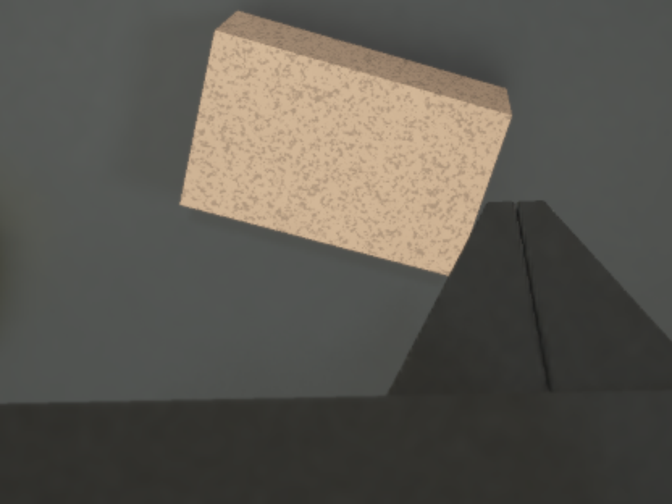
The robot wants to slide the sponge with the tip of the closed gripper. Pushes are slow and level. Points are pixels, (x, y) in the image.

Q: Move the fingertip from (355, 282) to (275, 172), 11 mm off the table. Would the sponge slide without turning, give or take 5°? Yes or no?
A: No

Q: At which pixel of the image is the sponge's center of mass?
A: (347, 145)

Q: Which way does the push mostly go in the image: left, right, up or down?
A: up
